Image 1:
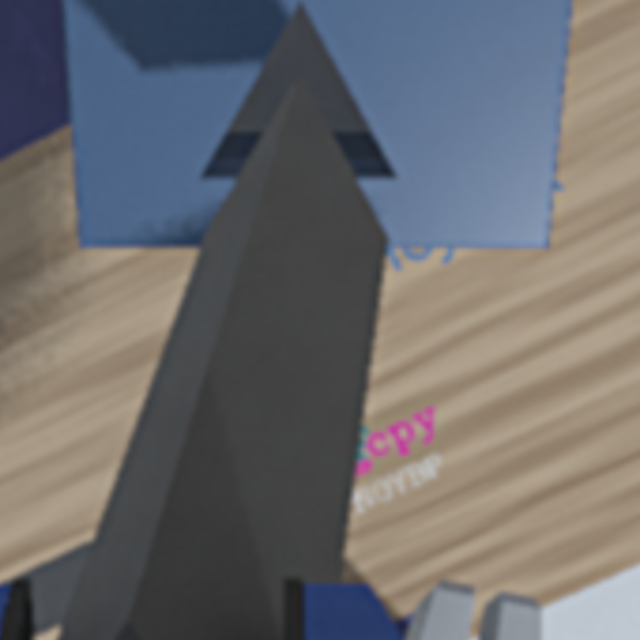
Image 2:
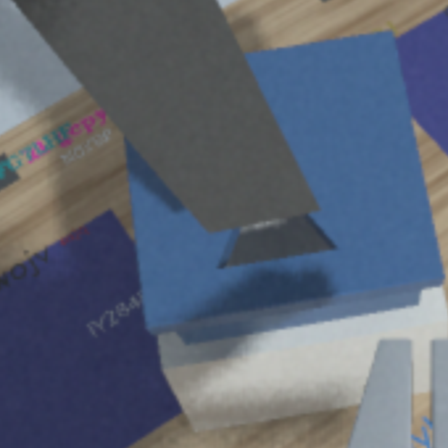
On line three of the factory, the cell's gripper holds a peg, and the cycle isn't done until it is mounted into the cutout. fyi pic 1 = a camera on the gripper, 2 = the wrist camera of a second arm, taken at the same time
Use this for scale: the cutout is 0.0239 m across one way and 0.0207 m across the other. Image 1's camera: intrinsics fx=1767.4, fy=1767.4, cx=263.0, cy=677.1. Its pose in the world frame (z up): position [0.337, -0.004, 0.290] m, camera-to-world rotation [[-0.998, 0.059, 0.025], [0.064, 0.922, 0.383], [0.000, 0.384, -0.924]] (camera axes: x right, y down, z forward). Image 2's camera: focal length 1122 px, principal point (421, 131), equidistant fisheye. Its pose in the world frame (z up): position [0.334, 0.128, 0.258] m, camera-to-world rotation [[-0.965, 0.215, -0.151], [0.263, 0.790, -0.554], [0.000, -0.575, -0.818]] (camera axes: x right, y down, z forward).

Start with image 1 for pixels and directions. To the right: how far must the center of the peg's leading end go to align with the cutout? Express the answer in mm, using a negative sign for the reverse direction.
0.5
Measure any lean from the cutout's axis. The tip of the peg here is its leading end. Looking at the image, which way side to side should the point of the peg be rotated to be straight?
Left
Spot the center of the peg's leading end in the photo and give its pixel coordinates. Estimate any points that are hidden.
(297, 182)
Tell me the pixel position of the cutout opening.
(299, 121)
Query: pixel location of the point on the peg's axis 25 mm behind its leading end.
(273, 273)
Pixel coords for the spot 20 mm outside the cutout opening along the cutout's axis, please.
(302, 180)
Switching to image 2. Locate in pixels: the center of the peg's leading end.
(259, 191)
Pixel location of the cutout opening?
(271, 225)
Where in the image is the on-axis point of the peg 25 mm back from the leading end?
(228, 140)
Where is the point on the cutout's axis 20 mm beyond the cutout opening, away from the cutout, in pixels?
(262, 191)
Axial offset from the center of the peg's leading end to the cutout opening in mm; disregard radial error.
20.4 mm
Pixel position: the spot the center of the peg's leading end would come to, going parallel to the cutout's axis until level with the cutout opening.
(269, 225)
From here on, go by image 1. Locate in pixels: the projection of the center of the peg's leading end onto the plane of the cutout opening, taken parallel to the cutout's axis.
(295, 121)
